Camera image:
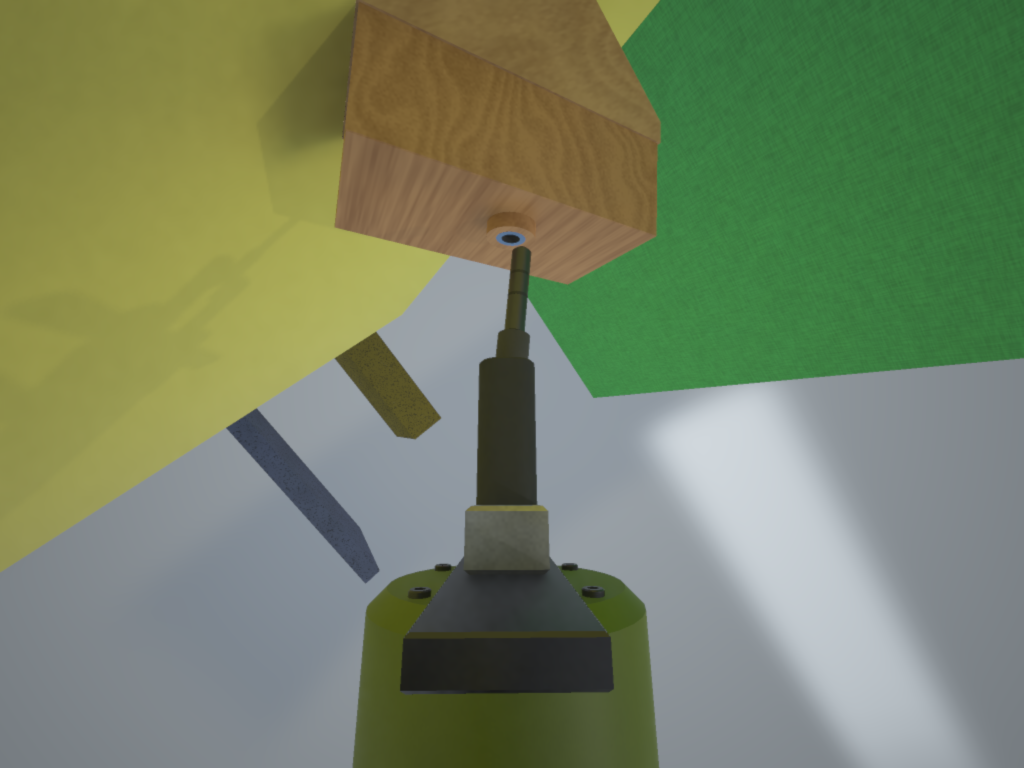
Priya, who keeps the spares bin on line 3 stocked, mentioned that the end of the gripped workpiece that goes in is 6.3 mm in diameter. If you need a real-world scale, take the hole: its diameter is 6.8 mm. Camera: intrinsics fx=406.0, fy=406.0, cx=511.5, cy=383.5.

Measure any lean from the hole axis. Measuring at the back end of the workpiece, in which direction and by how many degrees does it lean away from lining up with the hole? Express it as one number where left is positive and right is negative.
+2°

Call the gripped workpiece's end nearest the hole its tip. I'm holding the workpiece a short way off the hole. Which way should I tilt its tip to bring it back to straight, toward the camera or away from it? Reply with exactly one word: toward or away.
toward

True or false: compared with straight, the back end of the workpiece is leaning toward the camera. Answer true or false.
true

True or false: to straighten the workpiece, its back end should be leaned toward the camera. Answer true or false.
false

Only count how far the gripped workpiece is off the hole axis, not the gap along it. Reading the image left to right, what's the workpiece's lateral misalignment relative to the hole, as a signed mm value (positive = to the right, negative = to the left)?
+4.0 mm

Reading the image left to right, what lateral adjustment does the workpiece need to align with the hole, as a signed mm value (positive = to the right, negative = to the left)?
-4.0 mm

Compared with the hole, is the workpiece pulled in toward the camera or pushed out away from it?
Pulled in

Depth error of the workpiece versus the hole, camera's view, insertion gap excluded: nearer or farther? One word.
nearer

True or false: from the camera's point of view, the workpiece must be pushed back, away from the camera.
True
